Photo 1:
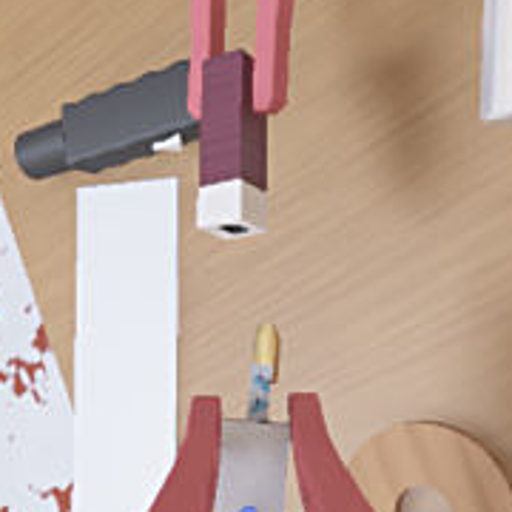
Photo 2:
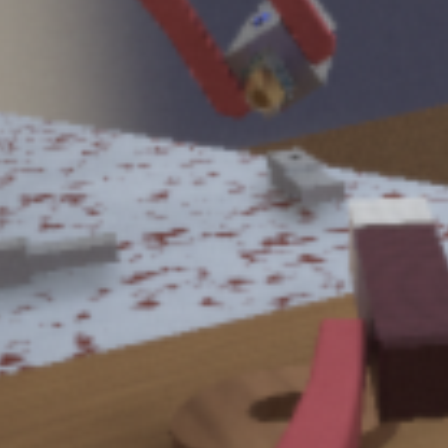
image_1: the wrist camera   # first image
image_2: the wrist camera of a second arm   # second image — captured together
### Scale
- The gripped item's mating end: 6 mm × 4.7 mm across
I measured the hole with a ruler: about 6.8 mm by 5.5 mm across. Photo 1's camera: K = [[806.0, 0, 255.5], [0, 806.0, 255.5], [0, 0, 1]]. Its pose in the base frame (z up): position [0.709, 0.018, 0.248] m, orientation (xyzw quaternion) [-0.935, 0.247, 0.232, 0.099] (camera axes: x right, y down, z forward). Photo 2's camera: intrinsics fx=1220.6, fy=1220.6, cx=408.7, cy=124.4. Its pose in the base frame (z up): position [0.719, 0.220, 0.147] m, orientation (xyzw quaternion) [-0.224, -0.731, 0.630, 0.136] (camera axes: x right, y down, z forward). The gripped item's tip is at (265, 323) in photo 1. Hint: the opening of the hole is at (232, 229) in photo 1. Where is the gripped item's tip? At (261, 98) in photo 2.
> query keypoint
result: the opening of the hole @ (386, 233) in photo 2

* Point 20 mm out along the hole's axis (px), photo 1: (231, 324)
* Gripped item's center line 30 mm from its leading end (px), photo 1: (250, 497)
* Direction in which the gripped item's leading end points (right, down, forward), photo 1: [0.09, -0.98, 0.16]
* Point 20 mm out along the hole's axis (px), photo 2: (371, 180)
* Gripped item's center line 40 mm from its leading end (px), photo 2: (287, 42)
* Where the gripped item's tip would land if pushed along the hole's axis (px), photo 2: (264, 152)
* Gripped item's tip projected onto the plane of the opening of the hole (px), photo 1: (265, 197)
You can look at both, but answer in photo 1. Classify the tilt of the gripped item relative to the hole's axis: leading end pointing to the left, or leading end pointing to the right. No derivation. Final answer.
Right
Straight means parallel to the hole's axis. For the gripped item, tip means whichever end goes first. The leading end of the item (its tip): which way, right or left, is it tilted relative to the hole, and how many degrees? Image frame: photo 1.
Right, 5°
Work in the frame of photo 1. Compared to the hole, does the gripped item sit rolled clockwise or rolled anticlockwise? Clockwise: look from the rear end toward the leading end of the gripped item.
Clockwise
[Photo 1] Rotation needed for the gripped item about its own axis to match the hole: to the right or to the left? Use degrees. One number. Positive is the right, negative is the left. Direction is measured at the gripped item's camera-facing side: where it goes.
-33
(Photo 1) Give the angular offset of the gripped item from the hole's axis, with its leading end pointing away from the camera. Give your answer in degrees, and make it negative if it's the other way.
-7
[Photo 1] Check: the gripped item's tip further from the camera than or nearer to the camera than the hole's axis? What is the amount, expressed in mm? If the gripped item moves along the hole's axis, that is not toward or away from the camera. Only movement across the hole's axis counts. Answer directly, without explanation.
Nearer, 19.6 mm
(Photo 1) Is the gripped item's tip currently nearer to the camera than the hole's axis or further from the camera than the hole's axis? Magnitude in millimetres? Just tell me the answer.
Nearer, 19.6 mm
